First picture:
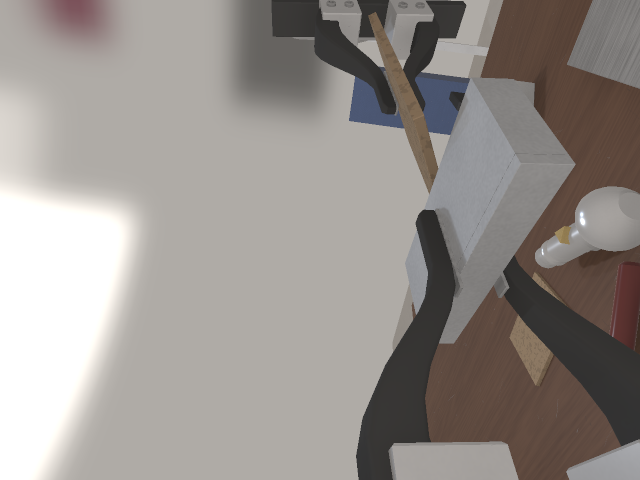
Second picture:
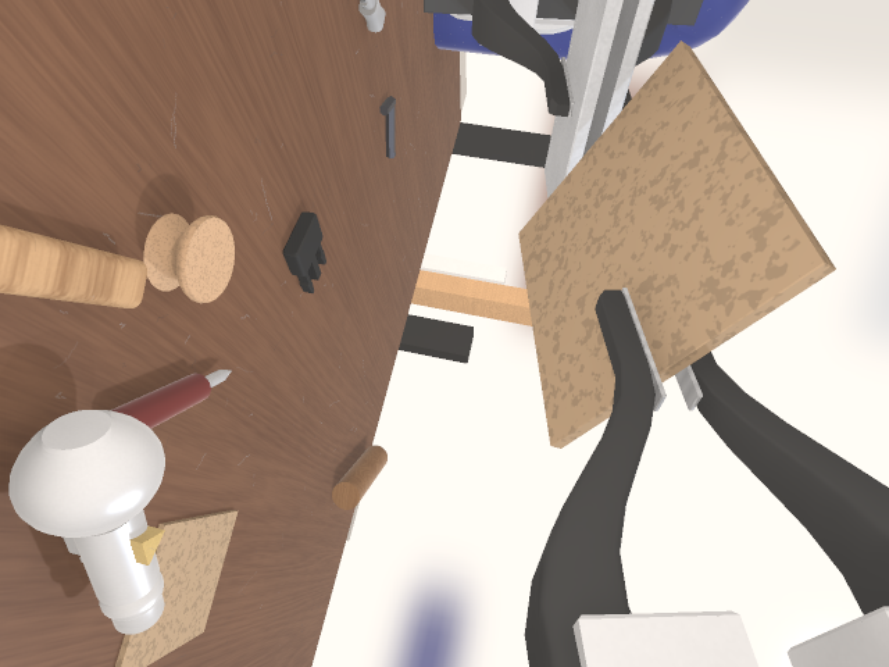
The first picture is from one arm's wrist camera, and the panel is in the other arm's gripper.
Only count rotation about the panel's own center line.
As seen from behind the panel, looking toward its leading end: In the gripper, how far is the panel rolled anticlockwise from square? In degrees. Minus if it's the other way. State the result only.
-27

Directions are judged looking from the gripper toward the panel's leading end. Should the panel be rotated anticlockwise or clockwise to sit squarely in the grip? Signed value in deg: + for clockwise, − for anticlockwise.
-27

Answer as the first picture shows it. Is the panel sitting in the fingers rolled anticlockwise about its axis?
yes

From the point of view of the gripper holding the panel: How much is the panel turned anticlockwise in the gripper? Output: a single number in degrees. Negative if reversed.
-27
